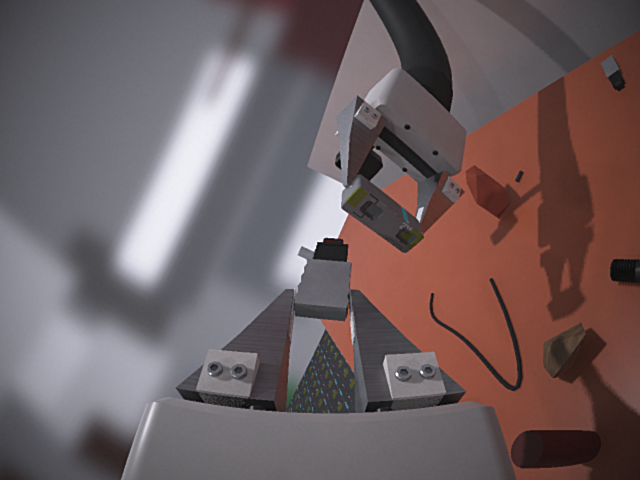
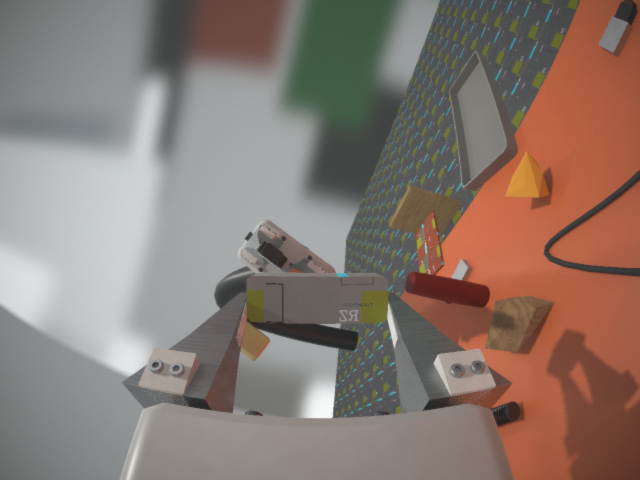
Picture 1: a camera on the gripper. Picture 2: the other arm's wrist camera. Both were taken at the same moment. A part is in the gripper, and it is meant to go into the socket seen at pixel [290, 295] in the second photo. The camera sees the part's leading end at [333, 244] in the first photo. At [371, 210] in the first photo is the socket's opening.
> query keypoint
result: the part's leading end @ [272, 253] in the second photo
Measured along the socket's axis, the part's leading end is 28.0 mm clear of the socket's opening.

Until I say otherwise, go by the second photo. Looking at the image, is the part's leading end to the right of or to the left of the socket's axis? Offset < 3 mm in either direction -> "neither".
Left
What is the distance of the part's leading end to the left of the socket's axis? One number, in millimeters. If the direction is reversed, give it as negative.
+14
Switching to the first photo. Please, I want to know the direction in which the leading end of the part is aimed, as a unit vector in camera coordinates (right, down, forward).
[0.13, -0.46, 0.88]
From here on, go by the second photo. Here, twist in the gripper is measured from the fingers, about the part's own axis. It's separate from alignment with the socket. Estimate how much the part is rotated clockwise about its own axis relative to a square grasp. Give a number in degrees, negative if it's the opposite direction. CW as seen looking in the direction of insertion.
+0.7
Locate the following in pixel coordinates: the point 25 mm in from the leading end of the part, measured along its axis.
[273, 256]
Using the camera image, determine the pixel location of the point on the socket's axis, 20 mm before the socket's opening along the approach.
[294, 290]
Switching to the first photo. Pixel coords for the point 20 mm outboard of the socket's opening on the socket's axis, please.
[373, 227]
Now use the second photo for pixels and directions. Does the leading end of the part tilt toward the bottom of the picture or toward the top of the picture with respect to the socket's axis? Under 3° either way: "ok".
Up
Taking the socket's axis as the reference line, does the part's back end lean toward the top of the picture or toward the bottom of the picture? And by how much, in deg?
5.7° down
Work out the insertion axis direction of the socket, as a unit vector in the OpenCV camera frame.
[0.01, -0.03, -1.00]
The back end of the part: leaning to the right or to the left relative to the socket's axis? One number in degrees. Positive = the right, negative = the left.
-7.1
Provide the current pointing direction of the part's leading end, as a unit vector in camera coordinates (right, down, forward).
[0.13, -0.13, -0.98]
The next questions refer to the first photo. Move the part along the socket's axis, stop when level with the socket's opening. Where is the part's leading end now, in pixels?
[335, 220]
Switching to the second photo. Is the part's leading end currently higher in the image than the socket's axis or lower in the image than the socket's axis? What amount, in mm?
22 mm higher
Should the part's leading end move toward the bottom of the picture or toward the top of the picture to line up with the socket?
Down
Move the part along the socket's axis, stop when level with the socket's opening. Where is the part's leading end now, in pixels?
[263, 254]
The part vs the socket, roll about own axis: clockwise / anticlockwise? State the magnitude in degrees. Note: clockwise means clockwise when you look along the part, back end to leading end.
36.0° anticlockwise
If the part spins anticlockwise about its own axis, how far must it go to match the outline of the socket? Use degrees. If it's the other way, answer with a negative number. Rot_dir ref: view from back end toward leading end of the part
-36.0
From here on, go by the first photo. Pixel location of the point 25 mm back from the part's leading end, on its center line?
[329, 265]
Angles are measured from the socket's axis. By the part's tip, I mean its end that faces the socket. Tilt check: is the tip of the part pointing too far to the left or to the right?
right
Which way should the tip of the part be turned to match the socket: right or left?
Left
